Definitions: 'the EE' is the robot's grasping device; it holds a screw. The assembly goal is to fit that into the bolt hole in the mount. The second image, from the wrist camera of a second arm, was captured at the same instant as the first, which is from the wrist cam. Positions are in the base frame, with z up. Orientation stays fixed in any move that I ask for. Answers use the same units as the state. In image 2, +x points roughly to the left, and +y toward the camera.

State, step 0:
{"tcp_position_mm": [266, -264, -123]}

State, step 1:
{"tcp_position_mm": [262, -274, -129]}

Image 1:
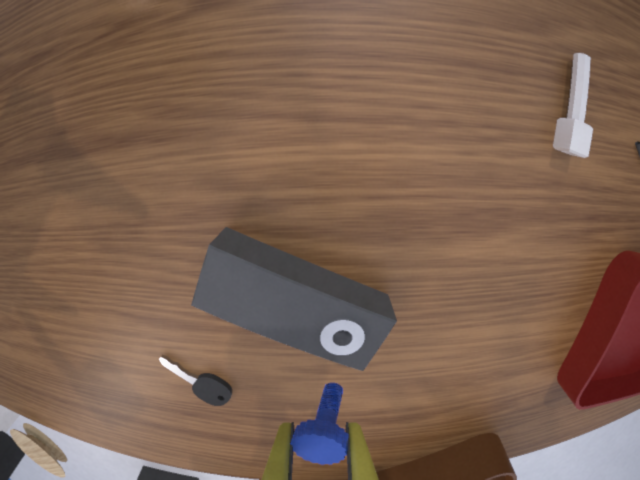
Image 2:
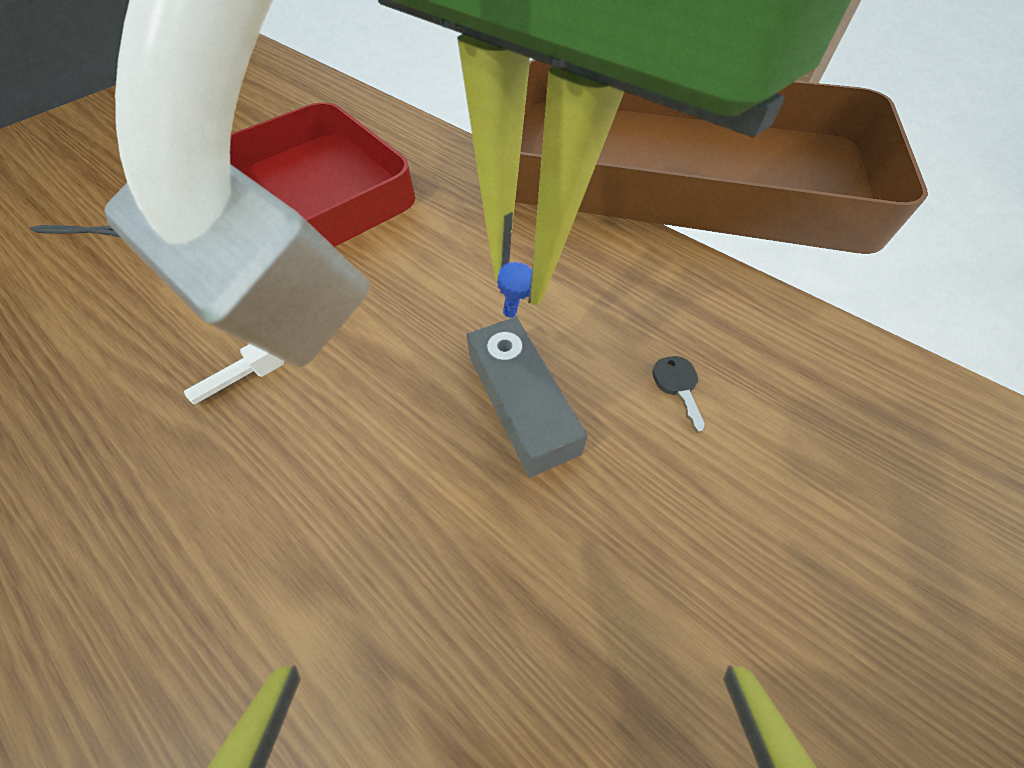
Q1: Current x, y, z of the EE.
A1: [262, -274, -129]

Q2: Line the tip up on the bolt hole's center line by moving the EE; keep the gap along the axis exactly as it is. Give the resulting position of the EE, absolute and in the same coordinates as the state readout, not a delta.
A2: [265, -276, -129]

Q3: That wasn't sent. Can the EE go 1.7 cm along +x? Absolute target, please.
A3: [279, -274, -129]

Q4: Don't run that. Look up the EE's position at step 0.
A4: [266, -264, -123]
